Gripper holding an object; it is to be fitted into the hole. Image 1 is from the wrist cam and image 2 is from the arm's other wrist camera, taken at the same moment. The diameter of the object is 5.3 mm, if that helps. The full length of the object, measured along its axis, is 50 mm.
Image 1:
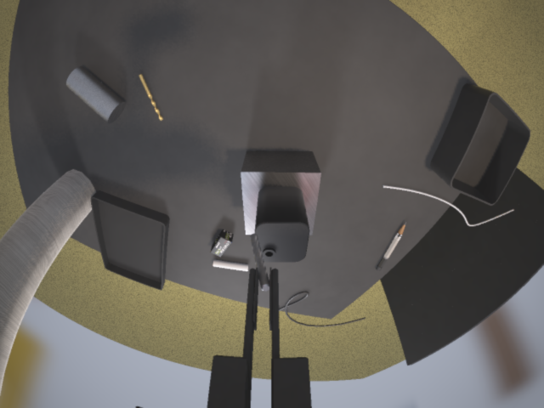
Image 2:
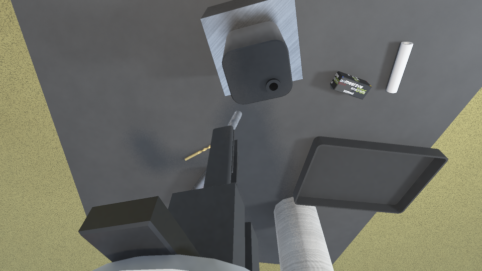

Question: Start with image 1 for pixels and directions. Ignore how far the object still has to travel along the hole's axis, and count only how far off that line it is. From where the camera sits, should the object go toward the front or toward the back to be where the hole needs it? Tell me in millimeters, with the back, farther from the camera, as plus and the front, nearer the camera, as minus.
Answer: +27.2 mm

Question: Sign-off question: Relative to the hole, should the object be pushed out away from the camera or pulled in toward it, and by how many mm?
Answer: Out away from the camera, 27.2 mm

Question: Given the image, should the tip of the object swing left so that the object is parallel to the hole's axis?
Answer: No

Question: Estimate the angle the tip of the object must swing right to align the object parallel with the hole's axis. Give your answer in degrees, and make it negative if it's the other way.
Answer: +11

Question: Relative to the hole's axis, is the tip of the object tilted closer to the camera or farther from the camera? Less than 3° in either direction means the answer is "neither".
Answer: Farther

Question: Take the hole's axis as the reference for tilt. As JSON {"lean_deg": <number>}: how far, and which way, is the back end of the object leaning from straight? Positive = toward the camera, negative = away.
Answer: {"lean_deg": 9}

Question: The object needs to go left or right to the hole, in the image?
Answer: Right

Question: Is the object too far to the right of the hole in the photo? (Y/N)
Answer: N
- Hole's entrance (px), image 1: (269, 254)
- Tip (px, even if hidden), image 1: (253, 236)
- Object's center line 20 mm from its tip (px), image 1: (257, 253)
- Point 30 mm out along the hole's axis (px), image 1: (268, 284)
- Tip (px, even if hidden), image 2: (238, 113)
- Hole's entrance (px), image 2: (273, 86)
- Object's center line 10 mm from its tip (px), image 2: (235, 119)
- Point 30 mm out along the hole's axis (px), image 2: (278, 109)
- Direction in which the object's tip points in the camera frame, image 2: [0.20, -0.45, 0.87]
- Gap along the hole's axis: 8.3 mm
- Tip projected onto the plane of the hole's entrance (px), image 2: (238, 107)
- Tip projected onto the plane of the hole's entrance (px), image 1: (254, 228)

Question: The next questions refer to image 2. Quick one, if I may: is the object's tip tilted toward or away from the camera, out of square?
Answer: Away

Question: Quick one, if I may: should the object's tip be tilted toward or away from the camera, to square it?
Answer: Toward
